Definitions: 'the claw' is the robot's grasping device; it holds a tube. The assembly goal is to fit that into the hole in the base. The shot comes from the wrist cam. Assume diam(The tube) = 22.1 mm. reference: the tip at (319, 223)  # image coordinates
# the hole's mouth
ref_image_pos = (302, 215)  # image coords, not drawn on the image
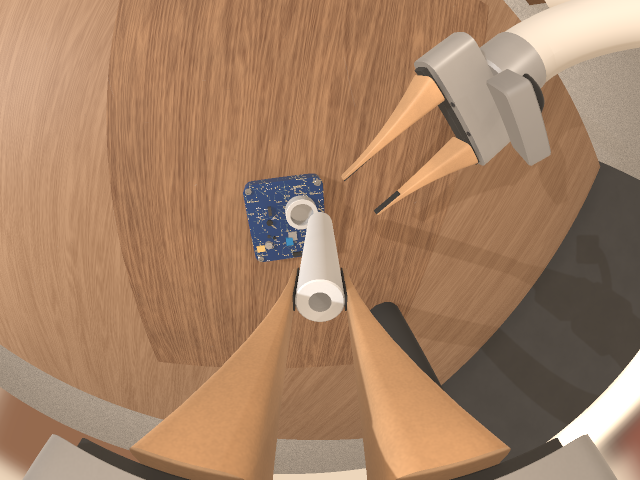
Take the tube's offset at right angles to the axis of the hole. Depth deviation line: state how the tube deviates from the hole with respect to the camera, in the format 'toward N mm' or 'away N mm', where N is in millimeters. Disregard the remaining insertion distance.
away 4.0 mm
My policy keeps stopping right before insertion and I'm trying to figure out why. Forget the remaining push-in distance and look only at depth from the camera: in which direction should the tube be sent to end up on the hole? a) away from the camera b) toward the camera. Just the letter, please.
b
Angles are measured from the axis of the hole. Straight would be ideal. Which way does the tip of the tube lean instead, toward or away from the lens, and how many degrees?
Away from the lens, 13°
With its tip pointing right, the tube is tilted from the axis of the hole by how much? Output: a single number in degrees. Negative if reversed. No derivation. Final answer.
6
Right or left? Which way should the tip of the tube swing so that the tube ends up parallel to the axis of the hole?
left
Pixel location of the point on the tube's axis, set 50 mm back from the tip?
(319, 241)
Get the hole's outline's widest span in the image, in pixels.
24 px
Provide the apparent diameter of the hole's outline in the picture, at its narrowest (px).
21 px
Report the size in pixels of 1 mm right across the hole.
1.0
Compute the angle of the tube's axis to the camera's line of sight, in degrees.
15°
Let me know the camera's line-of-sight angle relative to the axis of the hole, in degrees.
24°
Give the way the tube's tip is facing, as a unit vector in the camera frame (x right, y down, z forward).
[0.00, -0.31, 0.95]
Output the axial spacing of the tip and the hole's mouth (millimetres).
22.7 mm
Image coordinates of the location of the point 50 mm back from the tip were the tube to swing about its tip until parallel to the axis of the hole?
(331, 252)
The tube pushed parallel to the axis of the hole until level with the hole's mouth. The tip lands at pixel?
(315, 214)
